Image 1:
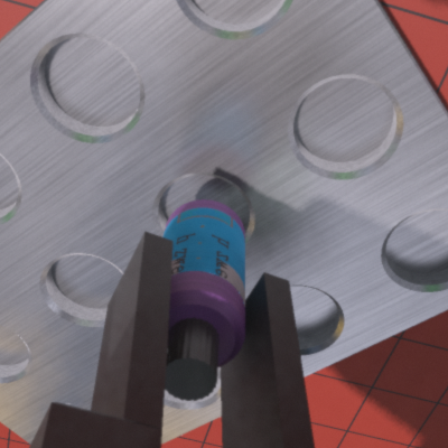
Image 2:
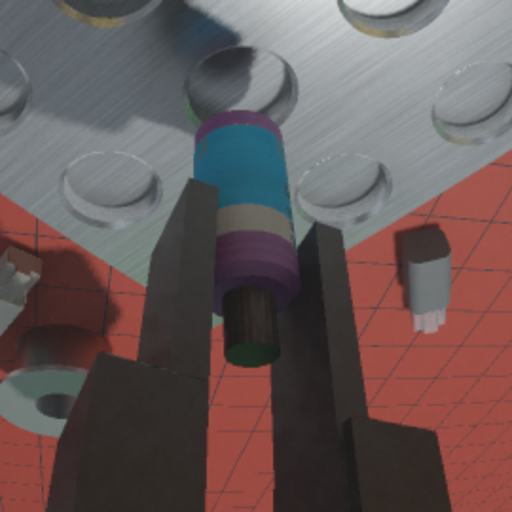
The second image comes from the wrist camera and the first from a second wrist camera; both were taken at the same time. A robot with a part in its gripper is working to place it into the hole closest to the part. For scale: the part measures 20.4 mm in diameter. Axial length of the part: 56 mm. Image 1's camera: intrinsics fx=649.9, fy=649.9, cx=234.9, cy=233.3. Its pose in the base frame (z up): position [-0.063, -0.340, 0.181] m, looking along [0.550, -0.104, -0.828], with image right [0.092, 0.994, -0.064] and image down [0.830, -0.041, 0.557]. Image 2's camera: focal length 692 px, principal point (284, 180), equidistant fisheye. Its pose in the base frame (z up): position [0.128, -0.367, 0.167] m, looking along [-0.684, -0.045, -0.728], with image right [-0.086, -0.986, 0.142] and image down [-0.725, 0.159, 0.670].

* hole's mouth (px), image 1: (203, 218)
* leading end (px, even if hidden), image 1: (205, 232)
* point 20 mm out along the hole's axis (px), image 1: (194, 261)
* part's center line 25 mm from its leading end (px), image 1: (199, 285)
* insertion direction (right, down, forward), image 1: [0.06, -0.56, 0.83]
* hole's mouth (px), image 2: (240, 95)
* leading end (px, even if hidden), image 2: (238, 136)
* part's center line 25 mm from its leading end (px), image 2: (243, 221)
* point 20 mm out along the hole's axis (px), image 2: (249, 148)
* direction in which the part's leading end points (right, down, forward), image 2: [-0.09, -0.74, 0.67]
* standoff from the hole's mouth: 11.6 mm
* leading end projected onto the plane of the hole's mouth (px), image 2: (233, 107)
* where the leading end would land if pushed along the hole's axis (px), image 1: (209, 208)
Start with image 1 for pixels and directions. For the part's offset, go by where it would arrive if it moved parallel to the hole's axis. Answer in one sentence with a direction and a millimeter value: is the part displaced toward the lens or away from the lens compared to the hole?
It is displaced 3.6 mm toward the lens.
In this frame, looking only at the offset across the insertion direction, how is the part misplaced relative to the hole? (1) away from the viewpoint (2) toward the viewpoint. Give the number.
2
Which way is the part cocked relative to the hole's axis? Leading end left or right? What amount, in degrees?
left, 2°
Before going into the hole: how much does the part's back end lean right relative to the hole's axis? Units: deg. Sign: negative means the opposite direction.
2
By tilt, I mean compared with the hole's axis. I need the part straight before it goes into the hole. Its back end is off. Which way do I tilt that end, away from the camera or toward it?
Away from the camera.
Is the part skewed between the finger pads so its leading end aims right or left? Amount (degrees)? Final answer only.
right, 7°
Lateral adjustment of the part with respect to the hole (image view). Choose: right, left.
Left
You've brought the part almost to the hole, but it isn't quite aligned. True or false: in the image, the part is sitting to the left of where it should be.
False
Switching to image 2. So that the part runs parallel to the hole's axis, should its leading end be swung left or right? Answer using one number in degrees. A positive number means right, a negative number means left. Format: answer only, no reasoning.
-3
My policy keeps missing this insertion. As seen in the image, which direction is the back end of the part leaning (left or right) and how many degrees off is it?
Left, 3 degrees
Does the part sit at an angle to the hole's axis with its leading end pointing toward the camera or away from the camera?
toward
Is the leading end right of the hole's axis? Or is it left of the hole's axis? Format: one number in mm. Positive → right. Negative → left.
-2.1
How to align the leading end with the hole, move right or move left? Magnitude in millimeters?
right, 2.1 mm
